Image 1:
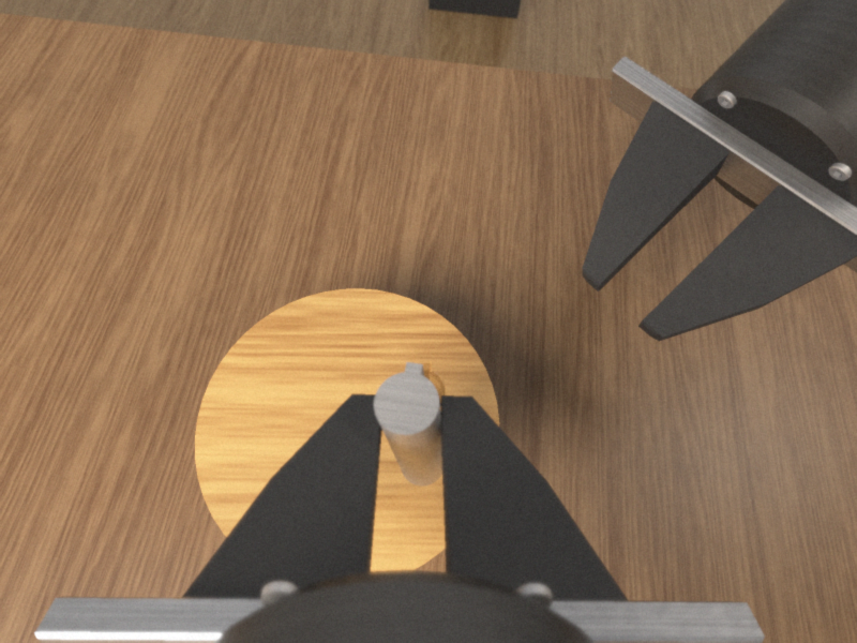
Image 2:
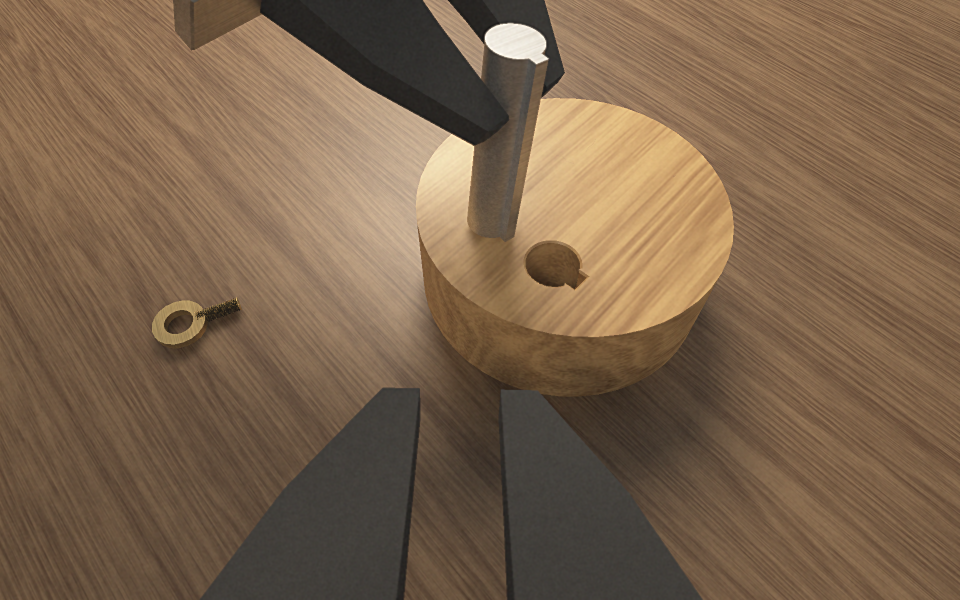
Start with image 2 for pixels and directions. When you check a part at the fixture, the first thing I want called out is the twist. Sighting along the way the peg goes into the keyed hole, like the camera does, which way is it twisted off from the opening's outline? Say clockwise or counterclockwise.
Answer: clockwise

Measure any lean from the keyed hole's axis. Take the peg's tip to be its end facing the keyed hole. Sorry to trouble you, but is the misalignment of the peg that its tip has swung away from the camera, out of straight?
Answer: No

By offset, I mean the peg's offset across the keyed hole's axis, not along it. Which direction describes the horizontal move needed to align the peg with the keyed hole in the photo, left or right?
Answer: Right

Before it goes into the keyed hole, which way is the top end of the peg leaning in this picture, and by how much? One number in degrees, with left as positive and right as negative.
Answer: -4°

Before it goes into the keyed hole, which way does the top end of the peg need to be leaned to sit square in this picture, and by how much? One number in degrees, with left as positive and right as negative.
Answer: 4°

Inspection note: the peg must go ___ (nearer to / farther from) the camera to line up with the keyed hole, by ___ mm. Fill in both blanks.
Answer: Nearer to, 13.4 mm

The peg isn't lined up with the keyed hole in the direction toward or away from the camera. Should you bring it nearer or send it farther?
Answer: Nearer

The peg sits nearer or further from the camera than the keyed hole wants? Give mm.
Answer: Further, 13.4 mm.
